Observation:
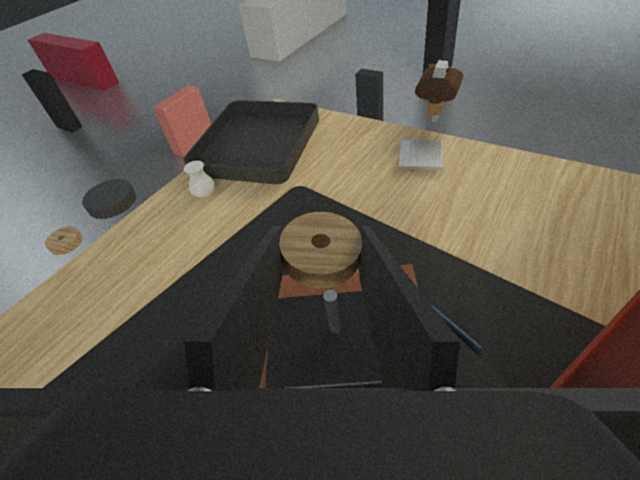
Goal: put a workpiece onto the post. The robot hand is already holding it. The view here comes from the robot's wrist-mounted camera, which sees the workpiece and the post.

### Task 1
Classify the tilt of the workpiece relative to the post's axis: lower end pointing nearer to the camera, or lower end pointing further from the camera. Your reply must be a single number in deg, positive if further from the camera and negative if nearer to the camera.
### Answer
3
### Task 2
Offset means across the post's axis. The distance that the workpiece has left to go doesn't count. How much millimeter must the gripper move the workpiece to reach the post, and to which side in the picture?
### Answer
1.2 mm to the right
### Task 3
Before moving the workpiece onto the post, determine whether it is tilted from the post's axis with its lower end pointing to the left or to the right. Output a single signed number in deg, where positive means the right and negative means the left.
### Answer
-6
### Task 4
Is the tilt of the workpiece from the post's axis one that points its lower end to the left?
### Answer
yes
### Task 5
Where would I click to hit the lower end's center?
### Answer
x=320, y=255
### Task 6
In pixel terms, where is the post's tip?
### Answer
x=330, y=295
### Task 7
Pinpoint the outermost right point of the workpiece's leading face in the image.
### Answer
x=359, y=252
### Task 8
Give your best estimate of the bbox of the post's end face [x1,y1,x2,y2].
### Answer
[323, 289, 337, 301]
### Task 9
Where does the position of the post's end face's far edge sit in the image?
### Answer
x=329, y=290
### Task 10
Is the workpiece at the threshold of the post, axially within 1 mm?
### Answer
no
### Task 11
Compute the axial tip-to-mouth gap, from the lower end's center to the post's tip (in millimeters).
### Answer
28.2 mm
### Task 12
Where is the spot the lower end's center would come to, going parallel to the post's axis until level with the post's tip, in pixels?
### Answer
x=327, y=295
